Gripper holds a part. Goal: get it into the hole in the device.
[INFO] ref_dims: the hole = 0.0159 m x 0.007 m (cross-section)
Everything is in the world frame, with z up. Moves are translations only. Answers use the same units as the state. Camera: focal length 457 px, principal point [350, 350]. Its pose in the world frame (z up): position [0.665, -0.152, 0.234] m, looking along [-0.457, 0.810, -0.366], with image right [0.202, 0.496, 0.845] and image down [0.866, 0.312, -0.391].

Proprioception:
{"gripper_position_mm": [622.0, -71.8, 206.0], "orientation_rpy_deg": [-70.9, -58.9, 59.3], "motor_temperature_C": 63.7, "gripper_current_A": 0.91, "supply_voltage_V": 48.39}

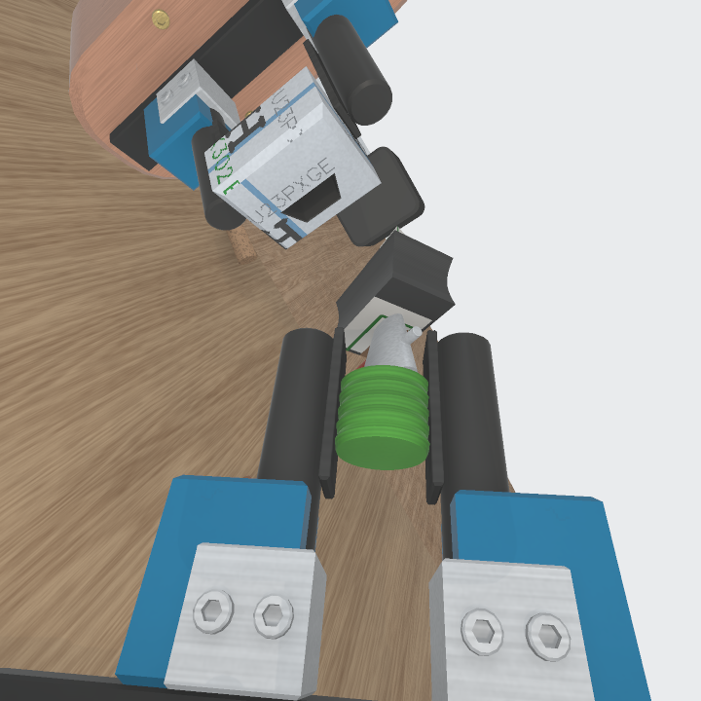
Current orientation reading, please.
[-70.9, -58.9, 59.3]
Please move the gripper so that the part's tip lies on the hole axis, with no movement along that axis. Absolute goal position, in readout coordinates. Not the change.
[623.0, -81.2, 195.5]
